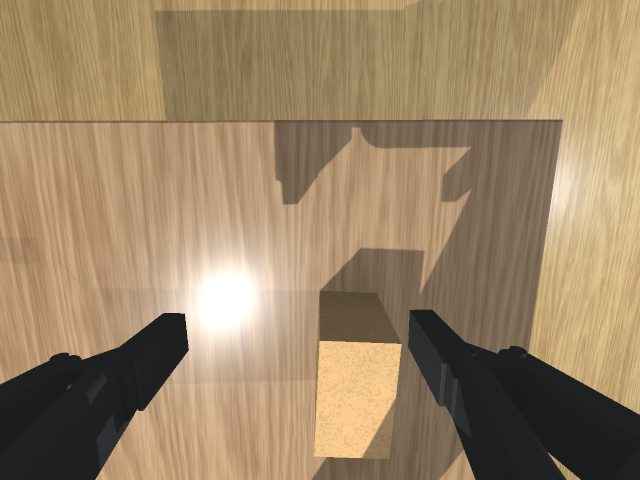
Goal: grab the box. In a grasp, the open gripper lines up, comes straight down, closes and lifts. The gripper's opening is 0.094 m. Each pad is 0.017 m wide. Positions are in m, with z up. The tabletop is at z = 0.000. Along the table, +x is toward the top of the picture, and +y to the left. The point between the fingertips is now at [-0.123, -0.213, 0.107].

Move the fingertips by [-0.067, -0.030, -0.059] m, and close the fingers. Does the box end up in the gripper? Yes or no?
Yes

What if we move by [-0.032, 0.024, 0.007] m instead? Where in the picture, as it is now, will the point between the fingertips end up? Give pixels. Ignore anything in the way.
[241, 408]

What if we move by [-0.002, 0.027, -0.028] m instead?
[248, 307]

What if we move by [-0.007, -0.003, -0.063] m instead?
[310, 291]

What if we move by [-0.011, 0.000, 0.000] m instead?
[298, 353]
